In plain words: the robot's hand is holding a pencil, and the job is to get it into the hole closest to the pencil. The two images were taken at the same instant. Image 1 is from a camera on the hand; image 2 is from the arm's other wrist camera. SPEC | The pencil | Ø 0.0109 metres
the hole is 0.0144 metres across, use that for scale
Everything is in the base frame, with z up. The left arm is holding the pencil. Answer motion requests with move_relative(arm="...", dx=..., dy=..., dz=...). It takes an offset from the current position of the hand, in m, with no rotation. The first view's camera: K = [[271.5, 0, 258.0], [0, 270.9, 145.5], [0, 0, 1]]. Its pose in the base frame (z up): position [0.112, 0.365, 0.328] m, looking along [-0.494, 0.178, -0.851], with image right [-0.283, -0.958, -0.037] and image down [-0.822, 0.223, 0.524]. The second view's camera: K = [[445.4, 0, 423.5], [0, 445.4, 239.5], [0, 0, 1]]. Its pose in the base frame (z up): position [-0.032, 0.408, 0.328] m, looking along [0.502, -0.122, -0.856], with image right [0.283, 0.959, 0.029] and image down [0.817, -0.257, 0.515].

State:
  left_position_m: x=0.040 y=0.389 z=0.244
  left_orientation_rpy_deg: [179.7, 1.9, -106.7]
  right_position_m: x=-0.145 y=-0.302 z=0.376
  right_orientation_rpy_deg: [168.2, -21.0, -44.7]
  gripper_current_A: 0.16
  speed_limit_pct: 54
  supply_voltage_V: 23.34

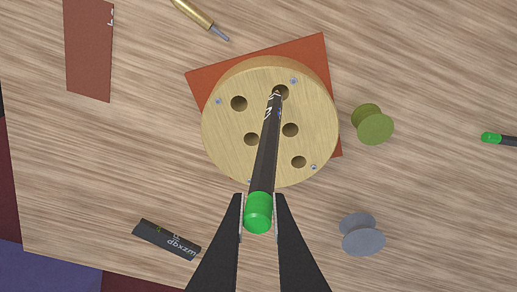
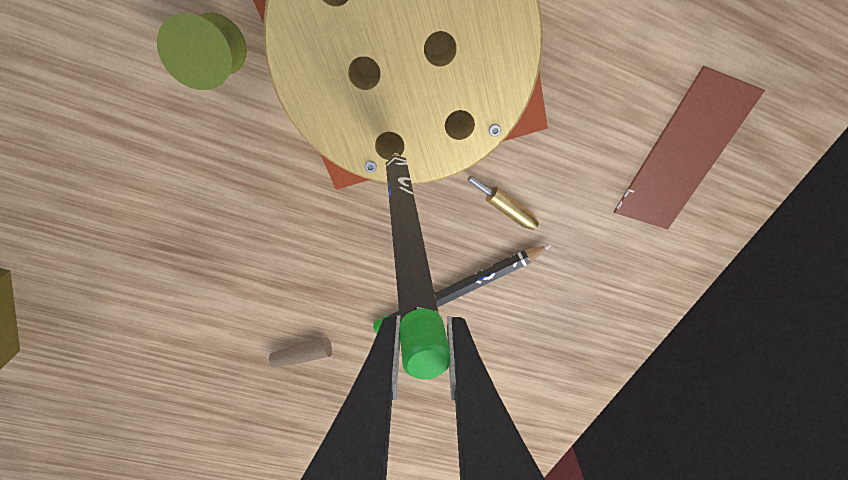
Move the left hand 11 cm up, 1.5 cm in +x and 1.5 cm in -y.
move_relative(arm="left", dx=0.015, dy=-0.015, dz=0.110)
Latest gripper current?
0.16 A
